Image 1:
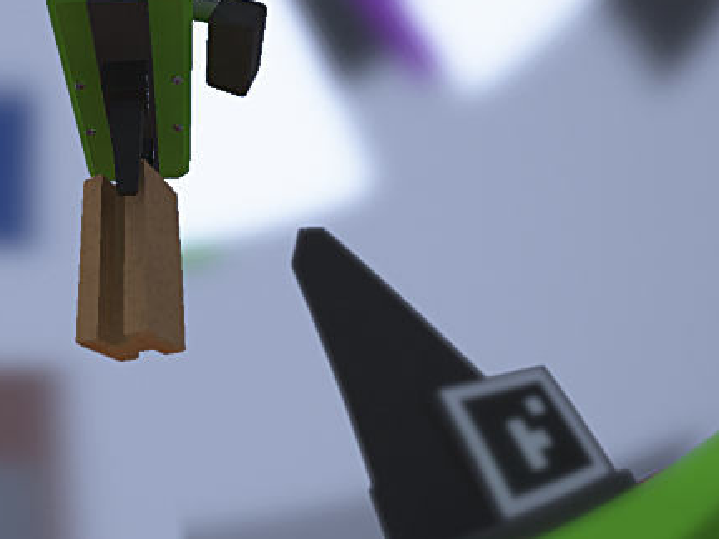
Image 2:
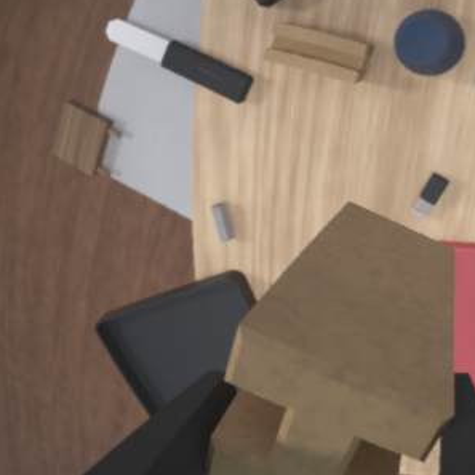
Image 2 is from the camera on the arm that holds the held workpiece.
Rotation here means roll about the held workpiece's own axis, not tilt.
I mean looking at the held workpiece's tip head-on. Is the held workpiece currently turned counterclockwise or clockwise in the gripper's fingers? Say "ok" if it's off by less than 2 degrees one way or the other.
counterclockwise
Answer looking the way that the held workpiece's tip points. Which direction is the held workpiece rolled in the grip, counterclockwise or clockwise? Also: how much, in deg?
clockwise, 27 degrees
